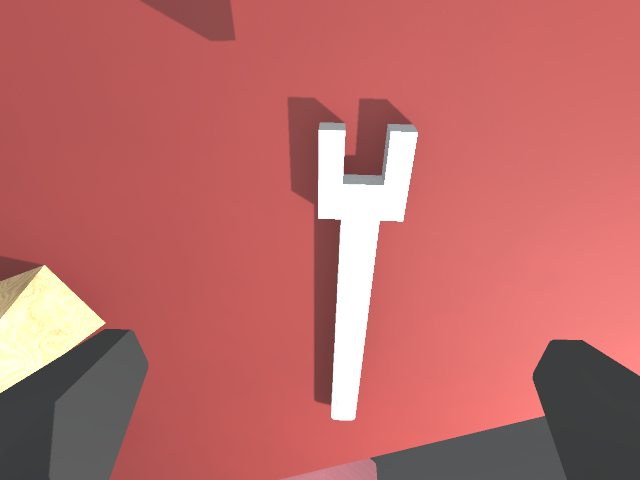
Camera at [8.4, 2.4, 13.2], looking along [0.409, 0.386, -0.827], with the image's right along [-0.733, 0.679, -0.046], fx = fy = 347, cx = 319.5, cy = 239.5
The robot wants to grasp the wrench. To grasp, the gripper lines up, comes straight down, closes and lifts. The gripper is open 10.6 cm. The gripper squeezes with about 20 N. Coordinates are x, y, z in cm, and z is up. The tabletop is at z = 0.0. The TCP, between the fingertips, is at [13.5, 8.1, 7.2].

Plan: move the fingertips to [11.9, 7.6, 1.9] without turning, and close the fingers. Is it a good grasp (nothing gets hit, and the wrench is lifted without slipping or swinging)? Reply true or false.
false

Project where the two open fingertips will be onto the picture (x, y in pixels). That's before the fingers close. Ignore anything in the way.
[219, 207] and [509, 208]
